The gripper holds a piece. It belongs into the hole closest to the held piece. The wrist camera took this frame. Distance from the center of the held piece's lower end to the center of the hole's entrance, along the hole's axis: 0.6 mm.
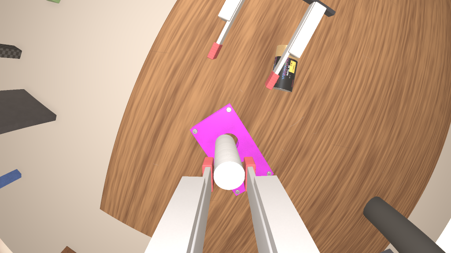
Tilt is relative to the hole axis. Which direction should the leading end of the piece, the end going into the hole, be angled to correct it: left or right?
right

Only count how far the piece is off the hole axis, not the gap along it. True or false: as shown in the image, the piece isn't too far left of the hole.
False

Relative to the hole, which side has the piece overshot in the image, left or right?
Left
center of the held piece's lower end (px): [225, 143]
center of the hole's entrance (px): [228, 143]
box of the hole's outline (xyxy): [218, 133, 238, 152]
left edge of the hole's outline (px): [218, 143]
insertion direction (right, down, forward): [-0.01, -0.17, 0.98]
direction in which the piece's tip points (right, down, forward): [-0.04, -0.17, 0.98]
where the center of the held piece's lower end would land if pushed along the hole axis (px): [225, 143]
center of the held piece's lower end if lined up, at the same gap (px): [228, 143]
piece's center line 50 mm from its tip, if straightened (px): [225, 155]
